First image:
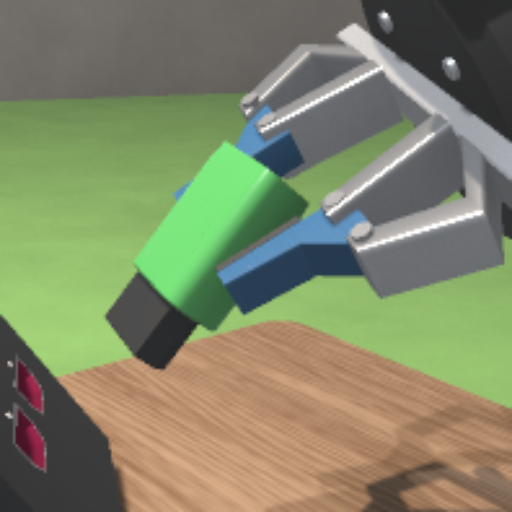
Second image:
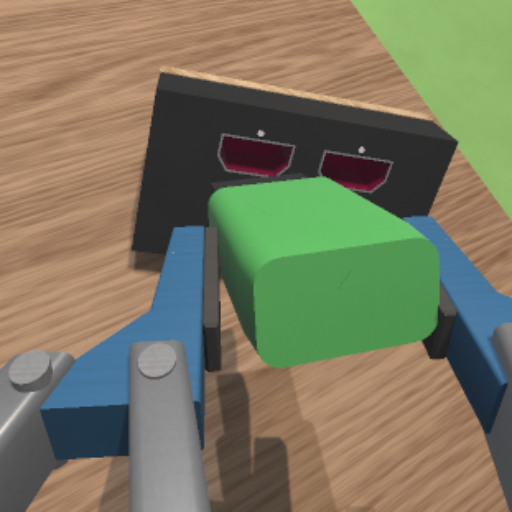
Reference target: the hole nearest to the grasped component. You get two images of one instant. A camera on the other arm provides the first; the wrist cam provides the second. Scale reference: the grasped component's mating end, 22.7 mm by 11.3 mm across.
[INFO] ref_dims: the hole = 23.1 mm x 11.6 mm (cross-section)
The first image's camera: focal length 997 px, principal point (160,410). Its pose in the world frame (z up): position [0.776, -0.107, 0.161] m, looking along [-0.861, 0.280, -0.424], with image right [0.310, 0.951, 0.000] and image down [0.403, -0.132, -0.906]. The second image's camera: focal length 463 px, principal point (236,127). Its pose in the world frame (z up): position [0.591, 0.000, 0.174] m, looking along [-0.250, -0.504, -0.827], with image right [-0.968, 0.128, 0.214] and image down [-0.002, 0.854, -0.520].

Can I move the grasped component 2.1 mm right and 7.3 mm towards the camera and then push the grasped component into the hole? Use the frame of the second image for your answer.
Not yet. That move goes the wrong way. Tilt the grasped component's tail end 11° left and 13° away from the camera, pivoting on its tip. Twist it 13° clockwise, as seen from its tail end. Shift the grasped component 2.1 mm right and 7.3 mm away from the camera. Then guide it straight in.
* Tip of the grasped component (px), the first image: (135,346)
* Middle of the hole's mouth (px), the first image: (30,440)
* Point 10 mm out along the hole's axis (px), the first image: (61,417)
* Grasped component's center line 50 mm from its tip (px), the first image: (261,177)
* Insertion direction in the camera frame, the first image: [-0.81, 0.57, 0.15]
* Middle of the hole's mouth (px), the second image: (254,157)
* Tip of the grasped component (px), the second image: (257,199)
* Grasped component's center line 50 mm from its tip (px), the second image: (345,295)
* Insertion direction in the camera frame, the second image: [-0.08, -0.38, 0.92]
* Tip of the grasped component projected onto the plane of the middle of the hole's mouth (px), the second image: (243,139)
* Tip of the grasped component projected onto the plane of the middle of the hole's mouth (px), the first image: (16,433)
